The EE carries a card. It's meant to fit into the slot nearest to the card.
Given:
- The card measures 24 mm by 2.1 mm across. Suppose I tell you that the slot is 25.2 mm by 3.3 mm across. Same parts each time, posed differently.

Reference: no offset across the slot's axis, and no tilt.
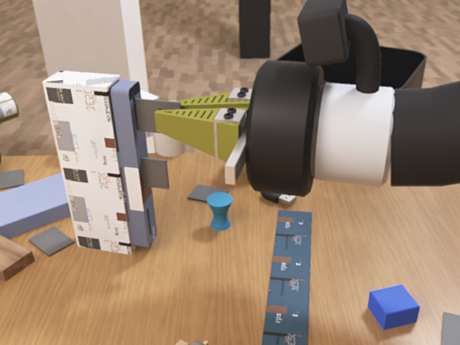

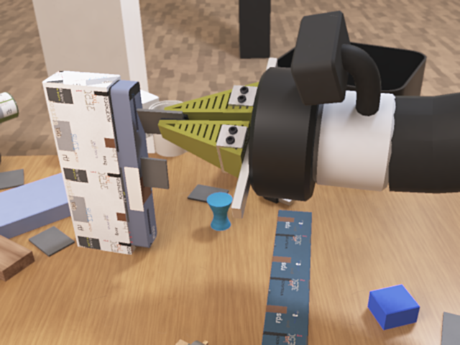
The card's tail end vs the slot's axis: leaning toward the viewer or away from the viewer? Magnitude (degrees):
away, 2°
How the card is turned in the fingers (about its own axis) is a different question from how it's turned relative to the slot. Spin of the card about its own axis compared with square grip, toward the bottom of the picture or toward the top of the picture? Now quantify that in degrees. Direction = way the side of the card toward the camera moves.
0°
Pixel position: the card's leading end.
(141, 121)
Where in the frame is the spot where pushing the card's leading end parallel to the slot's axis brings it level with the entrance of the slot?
(138, 120)

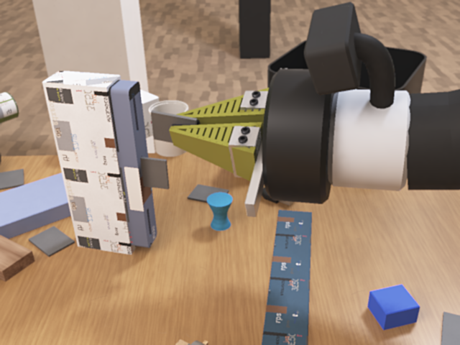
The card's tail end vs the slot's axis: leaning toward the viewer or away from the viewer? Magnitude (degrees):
away, 3°
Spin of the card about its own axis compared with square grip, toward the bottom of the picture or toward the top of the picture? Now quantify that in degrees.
up, 4°
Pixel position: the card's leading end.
(152, 125)
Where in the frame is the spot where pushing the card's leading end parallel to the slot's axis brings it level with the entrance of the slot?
(136, 123)

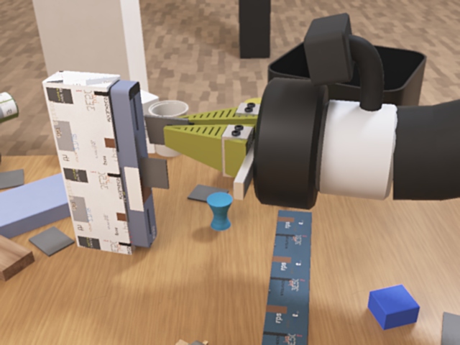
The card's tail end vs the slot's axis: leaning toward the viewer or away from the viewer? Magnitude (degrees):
0°
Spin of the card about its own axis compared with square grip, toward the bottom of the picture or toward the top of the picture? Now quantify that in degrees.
down, 10°
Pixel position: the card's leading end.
(147, 129)
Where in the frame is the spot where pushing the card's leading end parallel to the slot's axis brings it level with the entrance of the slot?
(141, 128)

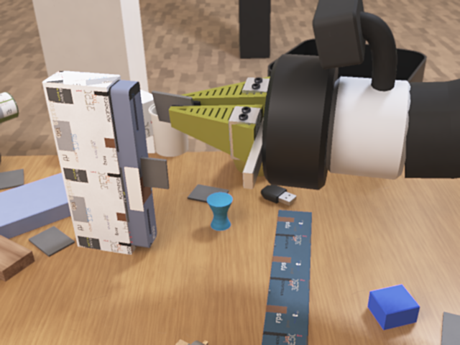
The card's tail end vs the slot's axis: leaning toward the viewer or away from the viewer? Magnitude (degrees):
toward, 13°
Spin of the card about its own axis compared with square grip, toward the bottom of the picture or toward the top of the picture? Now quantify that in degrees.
down, 2°
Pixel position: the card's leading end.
(155, 106)
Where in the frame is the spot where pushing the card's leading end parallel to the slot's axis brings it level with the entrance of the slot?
(142, 104)

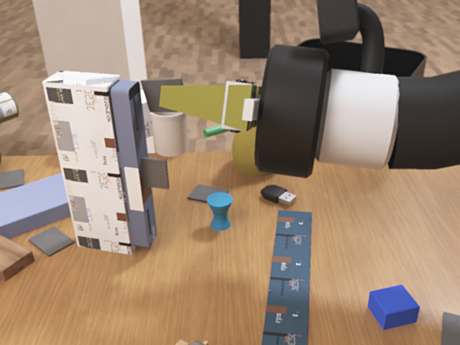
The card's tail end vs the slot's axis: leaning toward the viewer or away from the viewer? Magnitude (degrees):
toward, 12°
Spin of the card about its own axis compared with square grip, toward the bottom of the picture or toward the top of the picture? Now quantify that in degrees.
down, 24°
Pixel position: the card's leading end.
(145, 96)
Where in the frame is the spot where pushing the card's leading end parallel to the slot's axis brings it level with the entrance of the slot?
(142, 96)

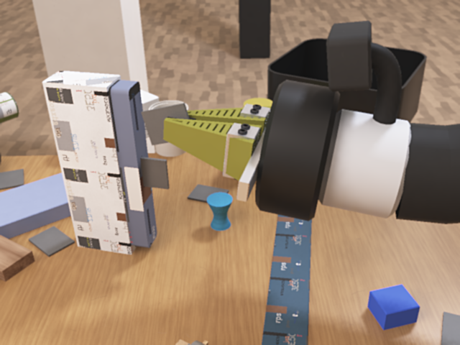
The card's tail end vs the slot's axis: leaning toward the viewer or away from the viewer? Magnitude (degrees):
toward, 7°
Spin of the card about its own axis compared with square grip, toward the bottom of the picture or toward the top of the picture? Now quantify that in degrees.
up, 4°
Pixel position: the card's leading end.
(146, 128)
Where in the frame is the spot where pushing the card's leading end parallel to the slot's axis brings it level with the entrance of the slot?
(132, 127)

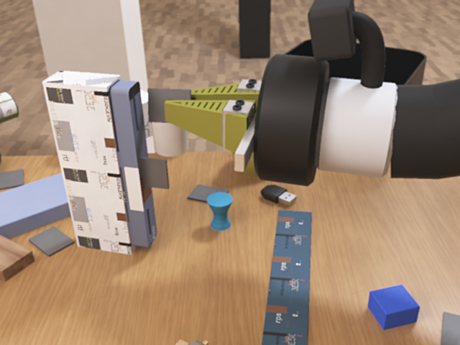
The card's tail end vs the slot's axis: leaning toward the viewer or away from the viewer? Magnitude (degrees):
toward, 1°
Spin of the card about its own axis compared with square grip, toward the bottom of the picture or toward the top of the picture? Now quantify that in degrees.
up, 17°
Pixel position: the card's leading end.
(148, 105)
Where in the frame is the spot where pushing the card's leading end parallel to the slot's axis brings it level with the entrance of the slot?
(145, 104)
